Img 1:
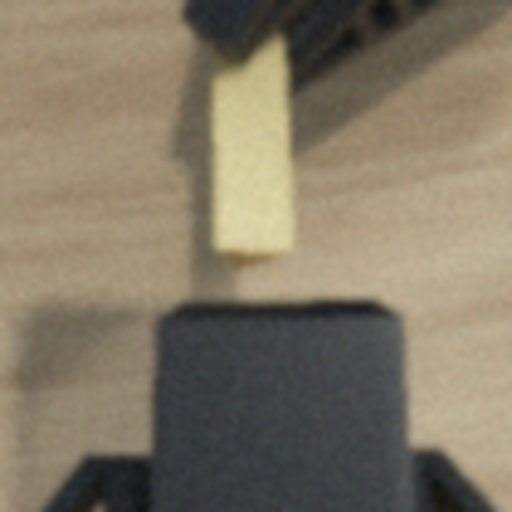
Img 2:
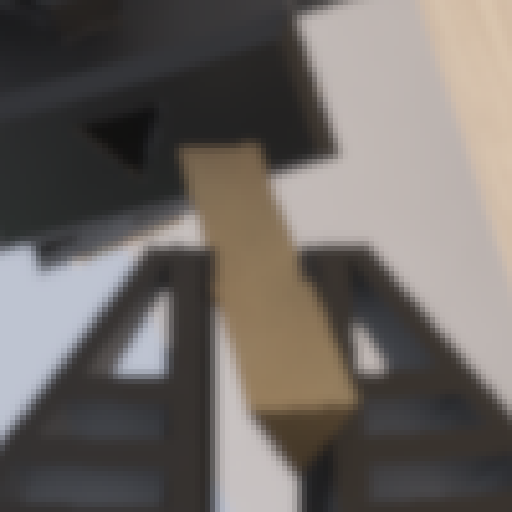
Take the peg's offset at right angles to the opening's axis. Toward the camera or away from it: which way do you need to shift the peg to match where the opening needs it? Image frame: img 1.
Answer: Toward

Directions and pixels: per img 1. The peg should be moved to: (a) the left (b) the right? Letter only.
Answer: a

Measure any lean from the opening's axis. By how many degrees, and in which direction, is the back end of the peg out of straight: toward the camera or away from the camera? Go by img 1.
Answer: 5°, away from the camera

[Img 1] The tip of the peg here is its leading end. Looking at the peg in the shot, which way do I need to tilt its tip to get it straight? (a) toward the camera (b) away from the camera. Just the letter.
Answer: b

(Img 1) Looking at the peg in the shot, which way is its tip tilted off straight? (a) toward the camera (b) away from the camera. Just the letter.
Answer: a
